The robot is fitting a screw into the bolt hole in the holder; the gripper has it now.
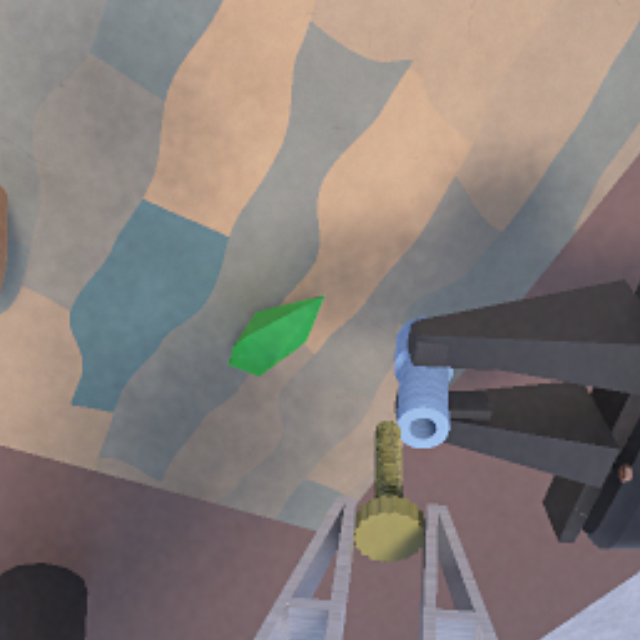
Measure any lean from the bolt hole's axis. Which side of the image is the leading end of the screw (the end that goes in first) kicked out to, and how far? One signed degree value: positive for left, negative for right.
2.9°
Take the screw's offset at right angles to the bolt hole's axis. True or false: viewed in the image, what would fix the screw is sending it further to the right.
True
